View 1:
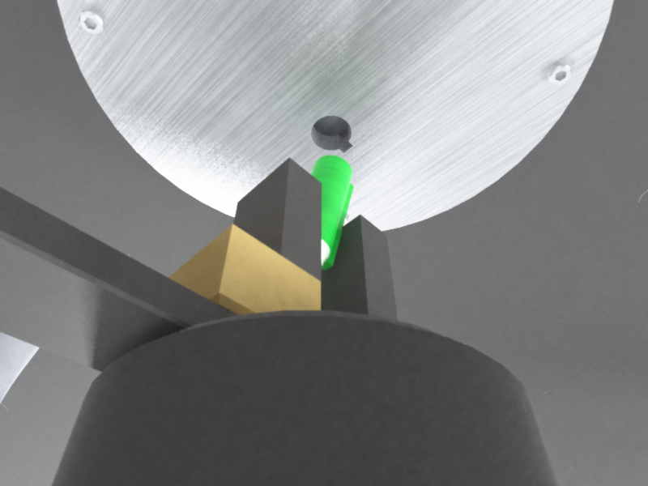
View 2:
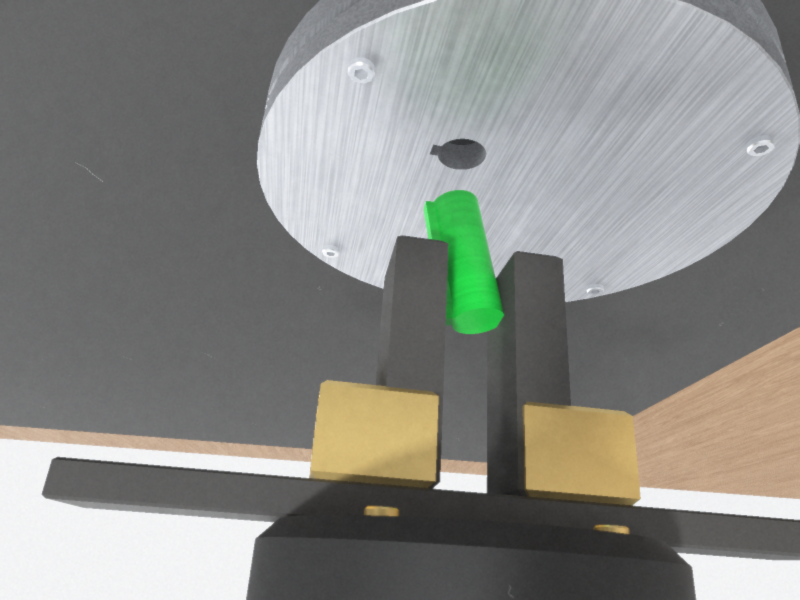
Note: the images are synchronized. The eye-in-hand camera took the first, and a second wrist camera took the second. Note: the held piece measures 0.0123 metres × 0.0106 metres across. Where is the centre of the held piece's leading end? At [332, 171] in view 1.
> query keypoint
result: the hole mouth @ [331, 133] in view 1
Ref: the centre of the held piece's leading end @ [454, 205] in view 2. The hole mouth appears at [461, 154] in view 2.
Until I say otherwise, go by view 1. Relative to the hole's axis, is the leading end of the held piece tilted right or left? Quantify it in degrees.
right, 12°
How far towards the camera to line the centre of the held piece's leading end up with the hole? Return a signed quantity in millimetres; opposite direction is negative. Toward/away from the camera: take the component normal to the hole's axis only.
+2.0
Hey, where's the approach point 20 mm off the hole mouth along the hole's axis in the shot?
[331, 176]
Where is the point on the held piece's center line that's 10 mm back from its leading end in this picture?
[325, 195]
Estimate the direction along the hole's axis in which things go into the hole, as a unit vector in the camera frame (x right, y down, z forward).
[0.00, -0.71, 0.70]
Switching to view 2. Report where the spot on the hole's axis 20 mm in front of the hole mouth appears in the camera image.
[460, 226]
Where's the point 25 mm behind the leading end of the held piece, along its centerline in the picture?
[473, 300]
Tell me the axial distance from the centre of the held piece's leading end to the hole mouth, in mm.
15.4 mm
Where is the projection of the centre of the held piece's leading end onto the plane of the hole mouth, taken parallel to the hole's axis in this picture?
[456, 150]
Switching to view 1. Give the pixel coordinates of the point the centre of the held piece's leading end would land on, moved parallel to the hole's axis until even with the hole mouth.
[332, 139]
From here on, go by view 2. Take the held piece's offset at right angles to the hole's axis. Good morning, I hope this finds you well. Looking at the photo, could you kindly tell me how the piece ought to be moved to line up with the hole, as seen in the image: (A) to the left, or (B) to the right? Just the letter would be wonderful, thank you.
B
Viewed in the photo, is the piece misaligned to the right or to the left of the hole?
Left
